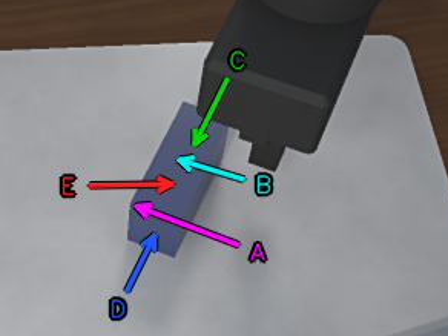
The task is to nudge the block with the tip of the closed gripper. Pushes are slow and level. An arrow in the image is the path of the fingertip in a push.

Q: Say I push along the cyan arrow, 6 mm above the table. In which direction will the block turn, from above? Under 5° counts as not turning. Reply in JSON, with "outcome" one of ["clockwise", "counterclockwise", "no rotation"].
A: {"outcome": "counterclockwise"}
